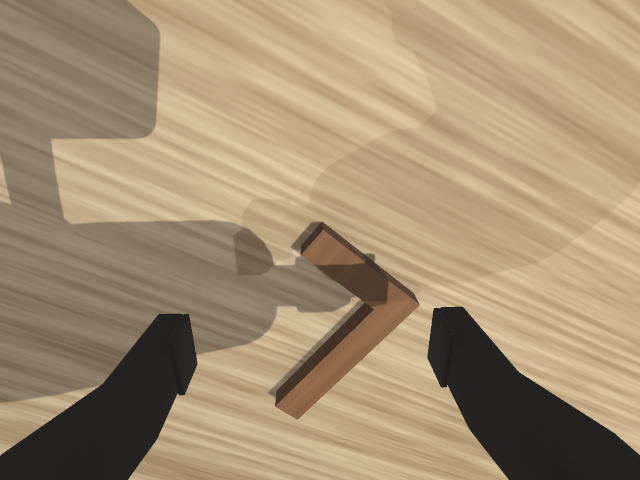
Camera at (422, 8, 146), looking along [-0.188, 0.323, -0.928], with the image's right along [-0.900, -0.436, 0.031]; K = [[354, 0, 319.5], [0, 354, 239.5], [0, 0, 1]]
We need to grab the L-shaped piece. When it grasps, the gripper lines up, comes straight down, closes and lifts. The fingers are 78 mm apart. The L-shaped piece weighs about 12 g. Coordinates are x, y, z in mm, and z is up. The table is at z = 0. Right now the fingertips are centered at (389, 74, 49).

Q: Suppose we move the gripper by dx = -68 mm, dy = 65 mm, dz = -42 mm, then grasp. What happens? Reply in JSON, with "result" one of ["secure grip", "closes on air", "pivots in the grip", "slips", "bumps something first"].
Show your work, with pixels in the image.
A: Open fingertips: (301, 424) and (445, 419)
Their height above the table: 6 mm
Way in: a finger hits the L-shaped piece at (299, 416).
Answer: {"result": "bumps something first"}
